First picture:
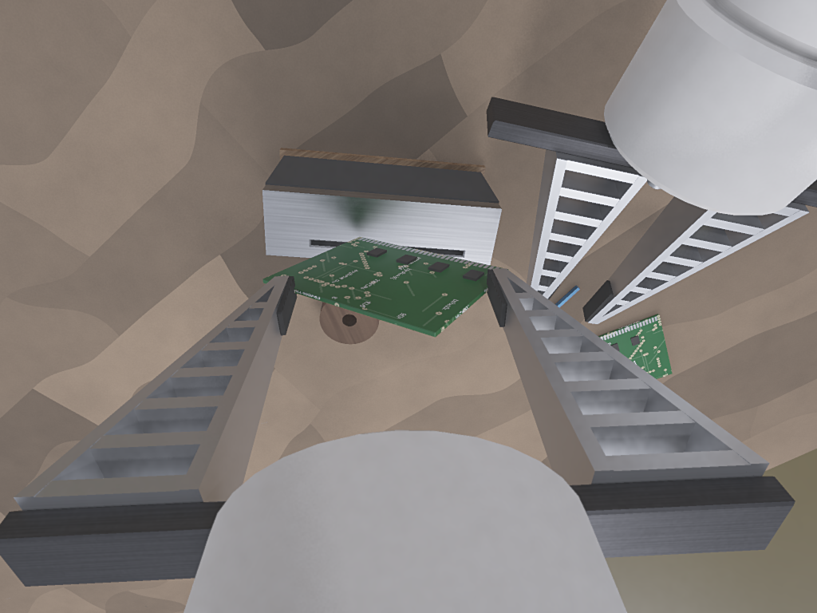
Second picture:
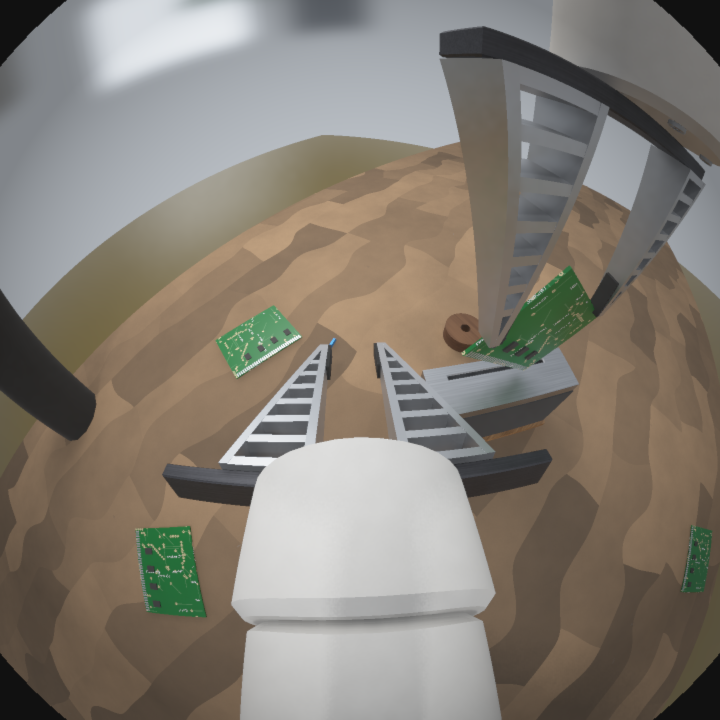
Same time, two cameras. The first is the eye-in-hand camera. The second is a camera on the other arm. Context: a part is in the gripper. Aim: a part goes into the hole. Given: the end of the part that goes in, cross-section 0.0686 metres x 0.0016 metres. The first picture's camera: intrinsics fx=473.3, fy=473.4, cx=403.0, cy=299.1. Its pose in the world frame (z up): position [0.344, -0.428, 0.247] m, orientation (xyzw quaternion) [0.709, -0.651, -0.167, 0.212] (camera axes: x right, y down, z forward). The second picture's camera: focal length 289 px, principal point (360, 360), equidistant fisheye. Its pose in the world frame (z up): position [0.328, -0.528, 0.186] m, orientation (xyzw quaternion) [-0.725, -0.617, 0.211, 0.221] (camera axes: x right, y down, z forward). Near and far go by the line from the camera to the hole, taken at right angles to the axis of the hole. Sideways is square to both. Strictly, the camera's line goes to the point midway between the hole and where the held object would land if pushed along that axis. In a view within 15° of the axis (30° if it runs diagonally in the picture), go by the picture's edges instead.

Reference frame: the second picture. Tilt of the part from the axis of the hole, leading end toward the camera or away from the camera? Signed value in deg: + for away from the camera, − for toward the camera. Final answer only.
-27

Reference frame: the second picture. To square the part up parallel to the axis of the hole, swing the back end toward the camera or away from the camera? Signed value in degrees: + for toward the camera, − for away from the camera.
27

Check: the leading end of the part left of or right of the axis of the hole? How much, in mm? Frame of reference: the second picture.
Left, 2.2 mm

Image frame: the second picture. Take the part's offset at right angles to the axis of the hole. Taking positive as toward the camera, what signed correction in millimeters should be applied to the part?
-17.8 mm

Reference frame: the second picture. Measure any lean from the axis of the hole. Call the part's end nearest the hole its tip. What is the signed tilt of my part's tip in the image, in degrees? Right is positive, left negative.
-23°

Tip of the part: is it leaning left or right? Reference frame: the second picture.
Left.

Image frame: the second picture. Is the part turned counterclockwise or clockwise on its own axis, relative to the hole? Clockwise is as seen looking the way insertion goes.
Counterclockwise
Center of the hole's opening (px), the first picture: (388, 248)
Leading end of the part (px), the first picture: (427, 253)
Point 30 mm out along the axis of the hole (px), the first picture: (389, 280)
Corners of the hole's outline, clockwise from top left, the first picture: (311, 240), (462, 251), (462, 256), (311, 245)
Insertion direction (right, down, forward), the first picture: [-0.04, -0.52, 0.85]
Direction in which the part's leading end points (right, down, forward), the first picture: [0.54, -0.36, 0.76]
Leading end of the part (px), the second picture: (498, 363)
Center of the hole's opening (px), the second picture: (500, 368)
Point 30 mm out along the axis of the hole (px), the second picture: (519, 336)
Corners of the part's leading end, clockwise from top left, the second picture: (462, 353), (521, 368), (522, 370), (464, 356)
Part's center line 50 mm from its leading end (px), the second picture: (578, 303)
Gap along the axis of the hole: 22.6 mm
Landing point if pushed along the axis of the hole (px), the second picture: (484, 386)
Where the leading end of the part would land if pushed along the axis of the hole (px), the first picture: (423, 231)
